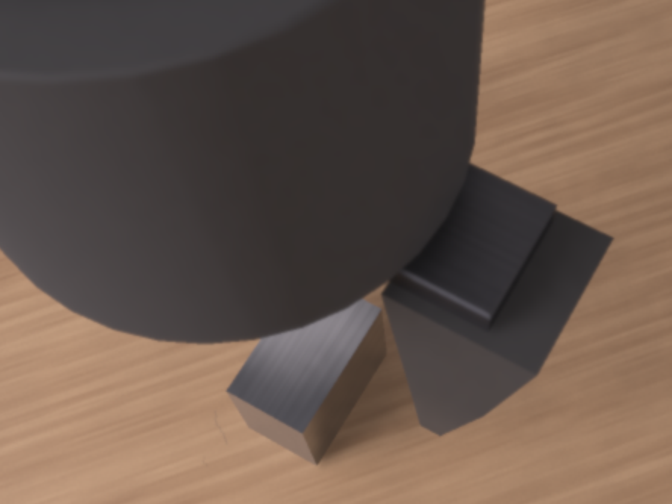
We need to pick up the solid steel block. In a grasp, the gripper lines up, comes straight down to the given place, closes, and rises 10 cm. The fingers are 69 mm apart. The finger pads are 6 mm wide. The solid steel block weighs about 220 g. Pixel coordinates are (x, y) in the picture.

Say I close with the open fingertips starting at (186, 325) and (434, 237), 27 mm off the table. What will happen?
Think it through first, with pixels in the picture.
Way in: clear.
The fingers overlap it by 5 mm from their tips.
They meet a corner or a slope.
That's too steep for friction to hold.
Answer: It slips out as the fingers close.
